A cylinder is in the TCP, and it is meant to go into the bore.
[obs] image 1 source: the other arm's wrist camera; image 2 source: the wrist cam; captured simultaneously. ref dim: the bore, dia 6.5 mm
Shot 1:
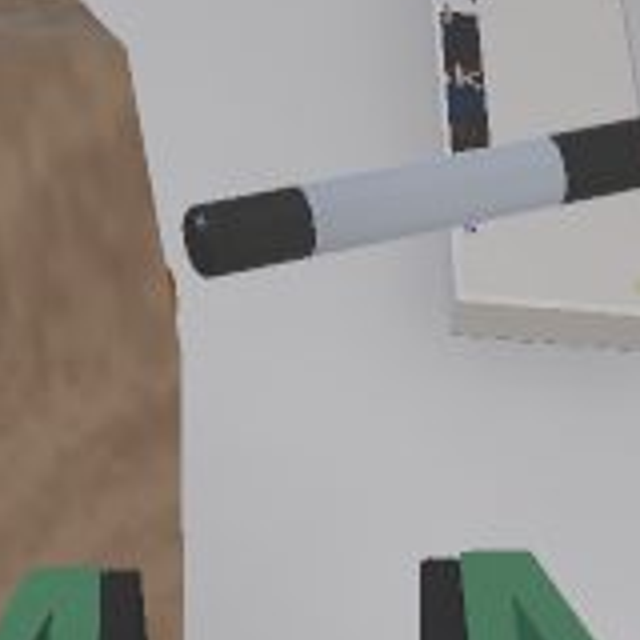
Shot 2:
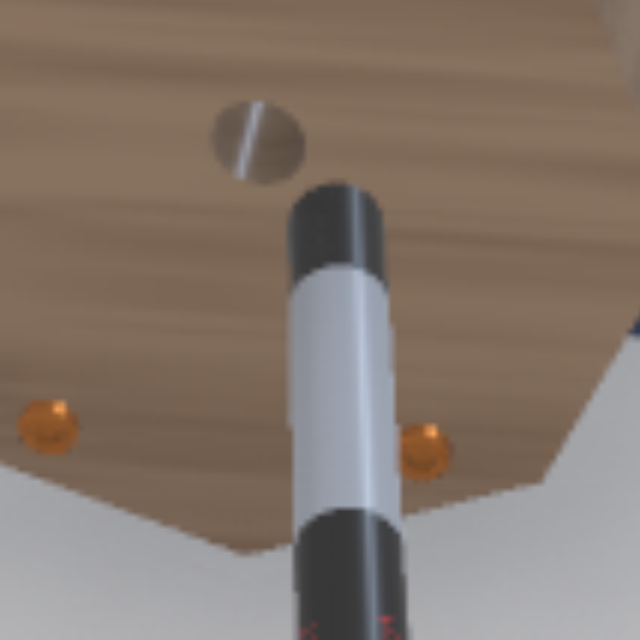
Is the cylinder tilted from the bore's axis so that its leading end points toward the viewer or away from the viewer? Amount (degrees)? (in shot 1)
5° toward
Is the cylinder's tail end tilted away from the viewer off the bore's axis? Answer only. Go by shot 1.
yes
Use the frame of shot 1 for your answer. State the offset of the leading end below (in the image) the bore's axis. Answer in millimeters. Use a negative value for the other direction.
-4.9
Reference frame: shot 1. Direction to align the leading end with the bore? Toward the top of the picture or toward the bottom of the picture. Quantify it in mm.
4.9 mm down
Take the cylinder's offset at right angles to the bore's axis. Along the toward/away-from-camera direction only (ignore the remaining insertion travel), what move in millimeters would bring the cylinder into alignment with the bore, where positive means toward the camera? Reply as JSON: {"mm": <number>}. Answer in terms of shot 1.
{"mm": 4.4}
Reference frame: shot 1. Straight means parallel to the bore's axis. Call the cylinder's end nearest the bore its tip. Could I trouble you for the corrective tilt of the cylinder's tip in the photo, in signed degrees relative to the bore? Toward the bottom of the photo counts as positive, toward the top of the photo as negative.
-8°
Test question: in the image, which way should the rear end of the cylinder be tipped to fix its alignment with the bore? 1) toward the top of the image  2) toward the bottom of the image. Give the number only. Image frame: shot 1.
2
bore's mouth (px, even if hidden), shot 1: (97, 309)
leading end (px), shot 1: (193, 243)
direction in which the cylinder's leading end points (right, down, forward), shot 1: [-0.91, 0.24, -0.34]
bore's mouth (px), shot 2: (258, 143)
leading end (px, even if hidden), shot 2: (335, 220)
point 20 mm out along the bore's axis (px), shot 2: (210, 330)
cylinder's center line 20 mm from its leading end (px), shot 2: (343, 409)
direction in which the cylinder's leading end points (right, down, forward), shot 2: [-0.06, -0.74, 0.67]
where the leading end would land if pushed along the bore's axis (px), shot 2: (354, 137)
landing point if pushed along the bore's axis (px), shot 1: (83, 250)
